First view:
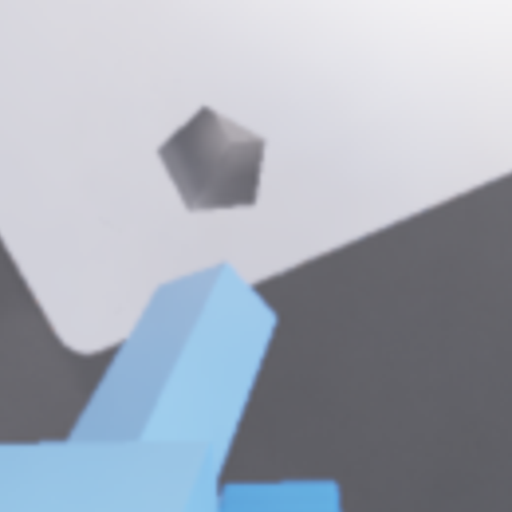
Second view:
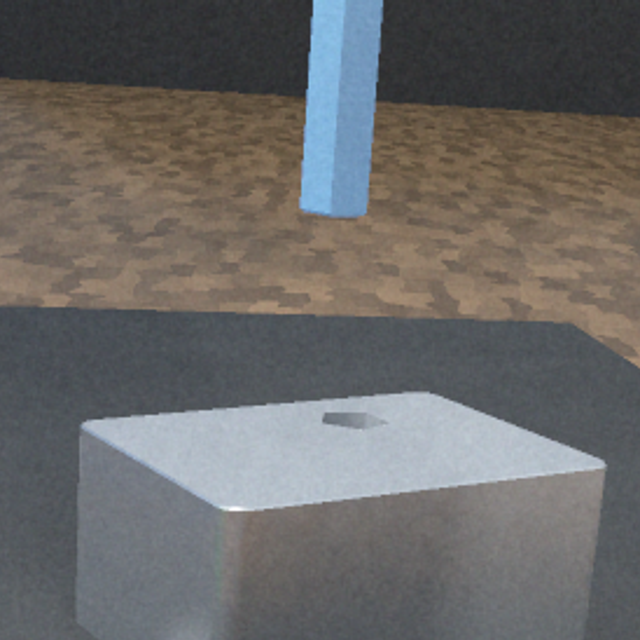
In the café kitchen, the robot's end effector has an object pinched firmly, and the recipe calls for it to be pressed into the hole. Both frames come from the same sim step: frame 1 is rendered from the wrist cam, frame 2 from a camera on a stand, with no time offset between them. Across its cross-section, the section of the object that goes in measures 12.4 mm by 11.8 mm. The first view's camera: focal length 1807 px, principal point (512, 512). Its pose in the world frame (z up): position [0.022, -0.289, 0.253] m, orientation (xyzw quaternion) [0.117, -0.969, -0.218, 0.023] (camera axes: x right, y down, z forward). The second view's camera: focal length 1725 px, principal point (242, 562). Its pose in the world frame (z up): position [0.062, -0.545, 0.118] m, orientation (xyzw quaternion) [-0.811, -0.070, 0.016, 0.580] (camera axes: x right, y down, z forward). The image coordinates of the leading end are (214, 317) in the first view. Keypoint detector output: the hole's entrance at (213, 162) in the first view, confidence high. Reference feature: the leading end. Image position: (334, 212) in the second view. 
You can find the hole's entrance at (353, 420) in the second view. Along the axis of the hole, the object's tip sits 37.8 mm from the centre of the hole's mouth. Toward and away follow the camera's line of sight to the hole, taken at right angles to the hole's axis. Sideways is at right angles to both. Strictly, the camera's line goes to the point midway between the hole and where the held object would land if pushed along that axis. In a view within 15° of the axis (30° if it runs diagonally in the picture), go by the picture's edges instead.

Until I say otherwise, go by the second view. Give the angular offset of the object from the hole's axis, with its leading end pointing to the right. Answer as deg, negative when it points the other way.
0
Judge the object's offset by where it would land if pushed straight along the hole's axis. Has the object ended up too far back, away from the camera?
Yes
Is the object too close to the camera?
No.
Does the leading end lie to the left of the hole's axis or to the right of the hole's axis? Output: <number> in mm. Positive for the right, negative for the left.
-6.4
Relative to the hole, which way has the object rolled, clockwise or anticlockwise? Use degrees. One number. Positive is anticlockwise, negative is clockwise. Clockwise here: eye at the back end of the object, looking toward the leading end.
-22
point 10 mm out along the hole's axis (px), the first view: (200, 184)
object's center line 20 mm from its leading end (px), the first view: (180, 388)
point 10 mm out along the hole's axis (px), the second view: (357, 368)
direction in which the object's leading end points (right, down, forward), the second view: [-0.06, 0.94, 0.33]
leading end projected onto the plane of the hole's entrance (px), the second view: (320, 410)
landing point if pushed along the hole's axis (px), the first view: (261, 215)
